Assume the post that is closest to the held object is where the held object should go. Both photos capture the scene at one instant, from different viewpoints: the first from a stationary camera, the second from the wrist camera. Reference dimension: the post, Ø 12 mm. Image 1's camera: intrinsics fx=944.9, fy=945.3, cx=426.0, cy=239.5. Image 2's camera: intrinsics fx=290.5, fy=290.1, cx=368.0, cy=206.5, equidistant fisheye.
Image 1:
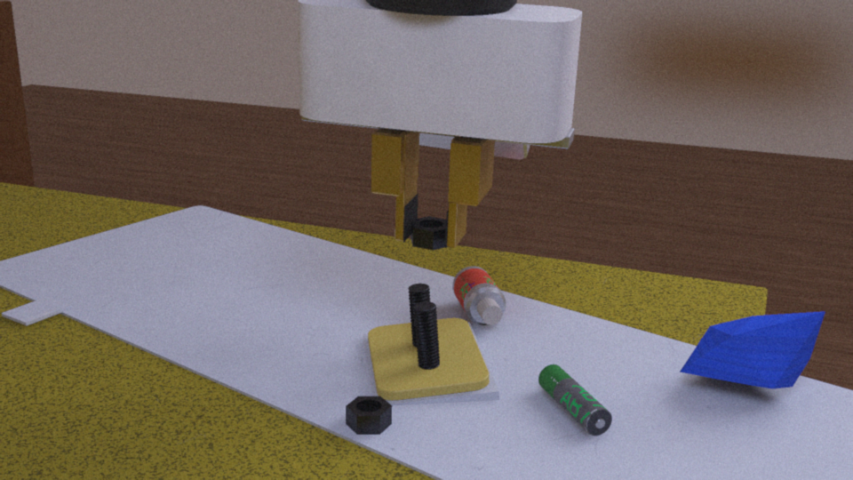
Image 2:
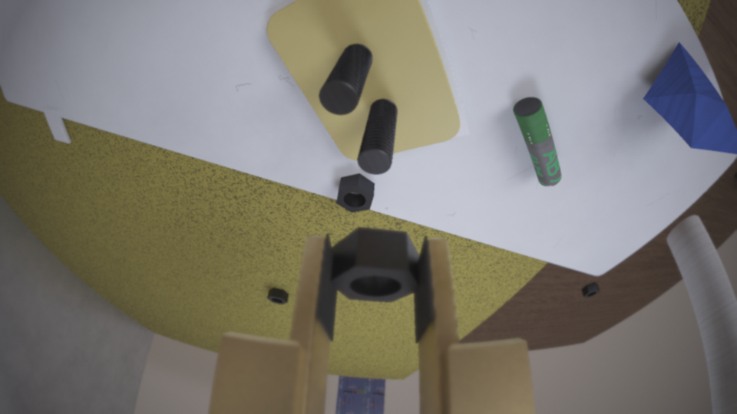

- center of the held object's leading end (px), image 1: (430, 242)
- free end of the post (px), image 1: (424, 305)
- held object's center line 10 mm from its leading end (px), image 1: (431, 223)
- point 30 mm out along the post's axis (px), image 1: (421, 251)
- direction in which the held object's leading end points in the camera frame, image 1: [-0.03, 0.93, 0.36]
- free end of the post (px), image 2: (374, 163)
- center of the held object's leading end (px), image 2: (376, 249)
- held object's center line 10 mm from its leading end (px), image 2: (375, 286)
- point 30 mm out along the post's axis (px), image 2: (360, 238)
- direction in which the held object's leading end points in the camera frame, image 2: [0.03, -0.77, 0.64]
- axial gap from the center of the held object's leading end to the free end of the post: 34 mm
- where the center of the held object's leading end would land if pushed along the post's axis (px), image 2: (388, 159)
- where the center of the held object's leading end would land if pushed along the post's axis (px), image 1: (434, 304)
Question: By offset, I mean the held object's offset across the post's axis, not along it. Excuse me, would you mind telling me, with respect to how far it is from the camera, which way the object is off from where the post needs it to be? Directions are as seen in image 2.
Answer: Too near the camera
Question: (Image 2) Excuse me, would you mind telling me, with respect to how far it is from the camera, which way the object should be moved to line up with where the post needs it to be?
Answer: Farther from the camera
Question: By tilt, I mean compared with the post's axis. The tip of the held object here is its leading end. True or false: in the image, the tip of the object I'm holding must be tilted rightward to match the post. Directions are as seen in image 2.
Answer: True
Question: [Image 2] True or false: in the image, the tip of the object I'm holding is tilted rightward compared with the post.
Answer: False
